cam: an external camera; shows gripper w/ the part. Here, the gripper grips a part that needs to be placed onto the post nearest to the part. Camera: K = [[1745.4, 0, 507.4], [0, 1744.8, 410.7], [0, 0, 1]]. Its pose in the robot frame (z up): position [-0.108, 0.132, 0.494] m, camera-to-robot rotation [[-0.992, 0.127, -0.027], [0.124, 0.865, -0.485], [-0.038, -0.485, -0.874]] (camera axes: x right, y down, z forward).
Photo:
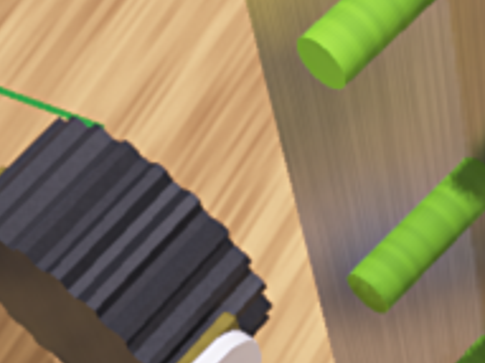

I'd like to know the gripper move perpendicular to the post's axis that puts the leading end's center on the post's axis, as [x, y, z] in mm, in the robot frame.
[-0.3, 0.3, 2.3]
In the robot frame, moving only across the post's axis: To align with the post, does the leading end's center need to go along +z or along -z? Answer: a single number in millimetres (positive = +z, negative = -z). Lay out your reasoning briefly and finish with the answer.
Move down in the image ≈ -0.9 mm, along [-0.58, 0.60, -0.56]
Move farther from the camera ≈ -2.1 mm, along [0.39, -0.40, -0.83]
z: -0.9 × -0.56 + -2.1 × -0.83 = 2.2 mm
Final answer: 2.2
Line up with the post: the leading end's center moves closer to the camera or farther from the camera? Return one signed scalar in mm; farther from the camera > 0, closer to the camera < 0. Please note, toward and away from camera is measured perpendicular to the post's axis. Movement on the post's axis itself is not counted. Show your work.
Leading end at (161, 223), post at (320, 63)
Gap along the axis ≈ 29.1 mm
Pushed straight on, it lands at (320, 73)
Its miss has a component of 7.0 px farther from the camera
Scale that way ≈ 3.29 px/mm
Offset = 7.0 / 3.29 = 2.1 mm
Final answer: -2.1
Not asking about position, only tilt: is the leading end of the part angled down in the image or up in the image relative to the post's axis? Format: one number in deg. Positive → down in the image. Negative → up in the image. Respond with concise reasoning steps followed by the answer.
Leading end at (161, 223)
10 mm back along its center line: (106, 281)
If it were straight, that would be at (103, 278)
The difference has a component of 4.4 px down in the image
At about 8.58 px/mm, that's 4.4 / 8.58 = 0.5 mm
Its tail end leans asin(0.5 / 10) = 3° that way, so its leading end points up in the image
Final answer: -3
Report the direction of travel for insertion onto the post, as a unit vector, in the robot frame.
[-0.72, -0.70, 0.00]
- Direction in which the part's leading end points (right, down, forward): [0.60, -0.73, 0.33]
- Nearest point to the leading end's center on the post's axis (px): (160, 214)
